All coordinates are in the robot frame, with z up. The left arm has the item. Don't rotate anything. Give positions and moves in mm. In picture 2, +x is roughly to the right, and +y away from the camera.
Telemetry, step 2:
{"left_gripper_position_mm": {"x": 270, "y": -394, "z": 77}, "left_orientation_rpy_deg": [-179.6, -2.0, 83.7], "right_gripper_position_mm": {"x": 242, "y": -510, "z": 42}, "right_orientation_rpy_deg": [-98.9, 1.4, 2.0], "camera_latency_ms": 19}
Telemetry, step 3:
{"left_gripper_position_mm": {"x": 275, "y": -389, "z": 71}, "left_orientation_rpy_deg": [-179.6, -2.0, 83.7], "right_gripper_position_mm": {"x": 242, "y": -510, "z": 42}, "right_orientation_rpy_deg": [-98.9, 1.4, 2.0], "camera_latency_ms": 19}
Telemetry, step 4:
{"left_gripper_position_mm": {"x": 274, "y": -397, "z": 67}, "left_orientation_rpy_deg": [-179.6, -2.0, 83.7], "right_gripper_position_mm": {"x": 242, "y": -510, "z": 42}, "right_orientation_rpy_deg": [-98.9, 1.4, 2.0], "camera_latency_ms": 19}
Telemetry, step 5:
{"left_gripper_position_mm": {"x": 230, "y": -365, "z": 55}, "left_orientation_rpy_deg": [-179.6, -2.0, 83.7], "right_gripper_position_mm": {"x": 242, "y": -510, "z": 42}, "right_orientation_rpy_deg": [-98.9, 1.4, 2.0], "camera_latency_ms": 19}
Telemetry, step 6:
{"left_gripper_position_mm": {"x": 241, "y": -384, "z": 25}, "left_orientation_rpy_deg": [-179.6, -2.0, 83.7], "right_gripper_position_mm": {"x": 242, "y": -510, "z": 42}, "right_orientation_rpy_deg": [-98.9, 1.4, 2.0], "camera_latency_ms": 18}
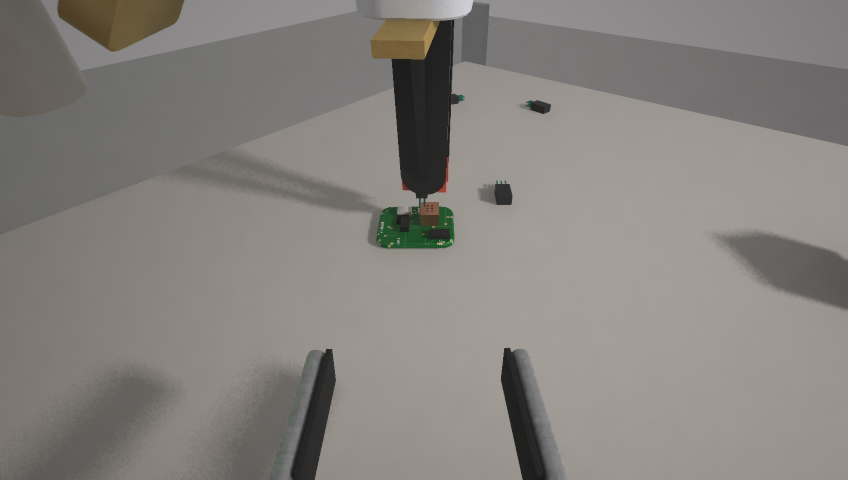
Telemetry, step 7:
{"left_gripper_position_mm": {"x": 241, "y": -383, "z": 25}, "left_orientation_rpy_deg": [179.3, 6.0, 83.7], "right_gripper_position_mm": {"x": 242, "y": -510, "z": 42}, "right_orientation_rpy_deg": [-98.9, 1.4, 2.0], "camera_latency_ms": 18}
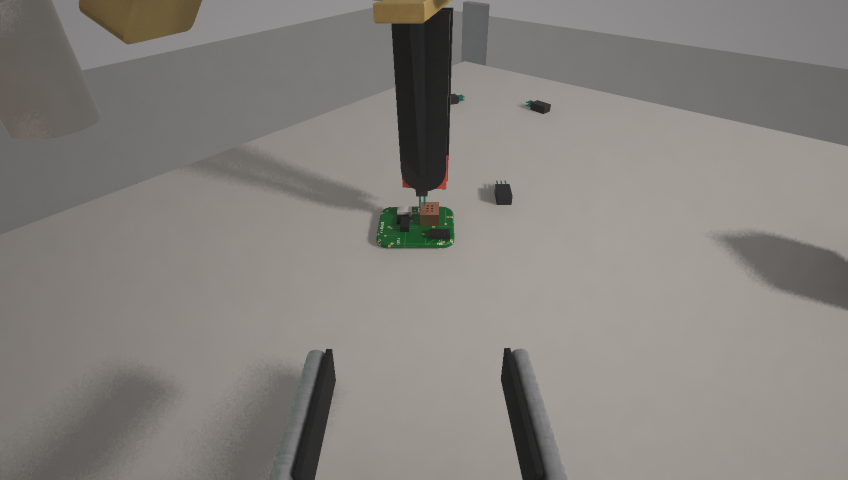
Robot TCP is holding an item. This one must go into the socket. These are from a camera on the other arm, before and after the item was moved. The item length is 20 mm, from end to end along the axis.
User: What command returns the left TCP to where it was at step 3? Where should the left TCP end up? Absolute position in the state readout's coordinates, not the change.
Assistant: {"x": 275, "y": -389, "z": 71}
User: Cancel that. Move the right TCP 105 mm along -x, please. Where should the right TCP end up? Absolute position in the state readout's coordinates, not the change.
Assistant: {"x": 137, "y": -510, "z": 42}
